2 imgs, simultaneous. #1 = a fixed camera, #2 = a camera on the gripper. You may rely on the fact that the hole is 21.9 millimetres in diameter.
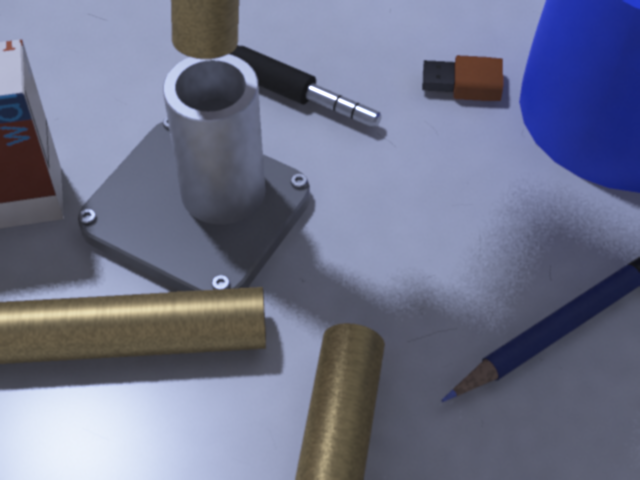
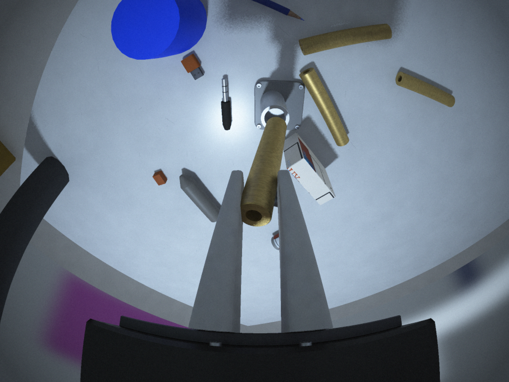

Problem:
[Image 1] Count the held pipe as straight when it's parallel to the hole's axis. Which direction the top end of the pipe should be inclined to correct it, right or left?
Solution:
It should be inclined to the left.
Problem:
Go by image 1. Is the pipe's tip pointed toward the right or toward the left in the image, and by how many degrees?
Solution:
Toward the left, 6°
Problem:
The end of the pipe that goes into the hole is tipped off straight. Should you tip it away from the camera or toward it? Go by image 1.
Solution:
away
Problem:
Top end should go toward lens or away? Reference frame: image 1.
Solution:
toward
